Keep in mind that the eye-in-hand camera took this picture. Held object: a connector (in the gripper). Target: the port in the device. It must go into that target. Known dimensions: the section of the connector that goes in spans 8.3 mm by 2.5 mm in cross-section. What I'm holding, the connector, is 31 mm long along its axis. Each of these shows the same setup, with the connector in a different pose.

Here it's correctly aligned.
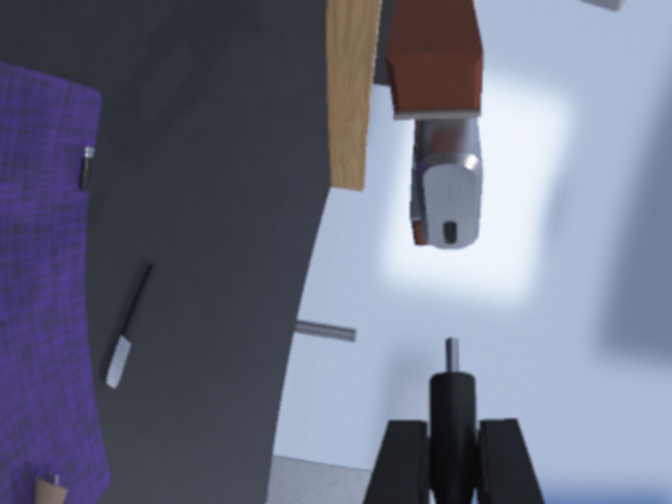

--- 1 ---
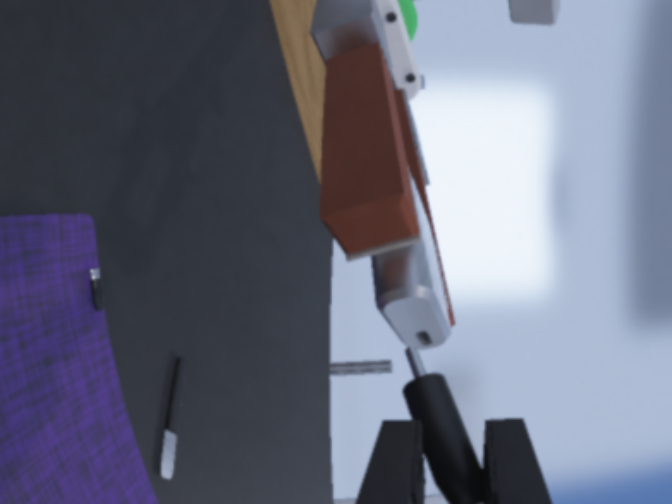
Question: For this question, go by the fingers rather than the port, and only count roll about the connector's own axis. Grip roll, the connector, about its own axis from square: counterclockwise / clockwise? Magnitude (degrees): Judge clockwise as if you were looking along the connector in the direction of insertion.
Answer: counterclockwise, 2°
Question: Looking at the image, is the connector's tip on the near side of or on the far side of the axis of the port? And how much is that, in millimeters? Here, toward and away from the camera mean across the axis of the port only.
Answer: near side, 19 mm
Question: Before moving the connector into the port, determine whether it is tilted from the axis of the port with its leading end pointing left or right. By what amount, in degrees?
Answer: left, 10°
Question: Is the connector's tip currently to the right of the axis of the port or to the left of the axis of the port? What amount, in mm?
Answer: left, 3 mm
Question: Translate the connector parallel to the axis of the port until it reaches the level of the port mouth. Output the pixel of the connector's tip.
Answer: (404, 303)
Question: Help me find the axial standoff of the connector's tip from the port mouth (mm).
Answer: 12 mm
